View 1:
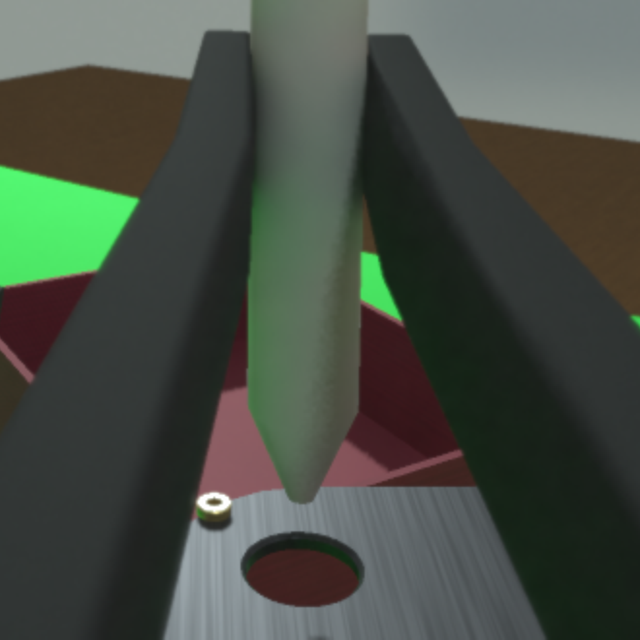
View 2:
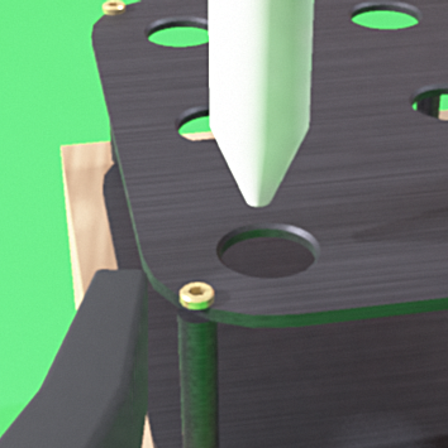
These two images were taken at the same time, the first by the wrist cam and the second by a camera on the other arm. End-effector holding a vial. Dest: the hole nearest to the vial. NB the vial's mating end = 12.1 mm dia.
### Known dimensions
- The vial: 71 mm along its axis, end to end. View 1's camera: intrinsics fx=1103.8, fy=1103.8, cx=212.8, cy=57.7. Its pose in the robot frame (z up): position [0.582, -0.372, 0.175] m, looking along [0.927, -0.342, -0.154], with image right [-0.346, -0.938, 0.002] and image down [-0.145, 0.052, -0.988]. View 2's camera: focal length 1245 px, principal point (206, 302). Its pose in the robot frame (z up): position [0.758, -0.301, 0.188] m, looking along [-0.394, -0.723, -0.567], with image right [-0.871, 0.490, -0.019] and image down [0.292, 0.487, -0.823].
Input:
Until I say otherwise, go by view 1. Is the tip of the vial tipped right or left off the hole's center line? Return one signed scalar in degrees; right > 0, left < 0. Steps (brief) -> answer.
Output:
Tip at (301, 496)
50 mm back along its center line: (308, 53)
If it were straight, that would be at (307, 53)
The difference has a component of 0.5 px right
At about 9.61 px/mm, that's 0.5 / 9.61 = 0.1 mm
Its upper end leans asin(0.1 / 50) = 0° that way
Answer: 0
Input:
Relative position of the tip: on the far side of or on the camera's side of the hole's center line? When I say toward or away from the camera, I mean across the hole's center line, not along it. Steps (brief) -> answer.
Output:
View 1: tip at (301, 496), hole at (302, 567)
View 2: tip at (258, 200), hole at (268, 249)
Let g be the gap along the axis, d the offset away from view 1's camera, and s the offset to the right in view 1
s ≈ -0.3 mm
In view 1 it looks 7.2 mm out along the axis: 0.83 g + 0.55 d = 7.2
In view 2 it looks -1.3 mm across the axis (right is positive): -0.99 d - 0.12 s = -1.3
Solving: g = 7.8 mm, d = 1.3 mm
Answer: Far side
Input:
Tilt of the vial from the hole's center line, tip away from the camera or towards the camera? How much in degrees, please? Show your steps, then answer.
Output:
Tip at (301, 496)
50 mm back along its center line: (308, 53)
If it were straight, that would be at (307, 53)
The difference has a component of 0.4 px towards the camera
At about 1.43 px/mm, that's 0.4 / 1.43 = 0.3 mm
Its upper end leans asin(0.3 / 50) = 0° that way
Answer: 0 degrees
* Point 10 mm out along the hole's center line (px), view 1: (303, 484)
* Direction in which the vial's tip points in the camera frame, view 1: [0.00, 0.99, 0.16]
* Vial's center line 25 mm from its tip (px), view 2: (261, 15)
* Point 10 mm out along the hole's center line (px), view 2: (268, 183)
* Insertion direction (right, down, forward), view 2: [0.02, 0.82, 0.57]
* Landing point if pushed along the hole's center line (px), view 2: (258, 251)
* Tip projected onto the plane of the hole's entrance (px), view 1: (300, 560)
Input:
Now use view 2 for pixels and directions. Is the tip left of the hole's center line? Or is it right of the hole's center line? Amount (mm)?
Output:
Left, 1.3 mm
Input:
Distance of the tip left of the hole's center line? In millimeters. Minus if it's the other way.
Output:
1.3
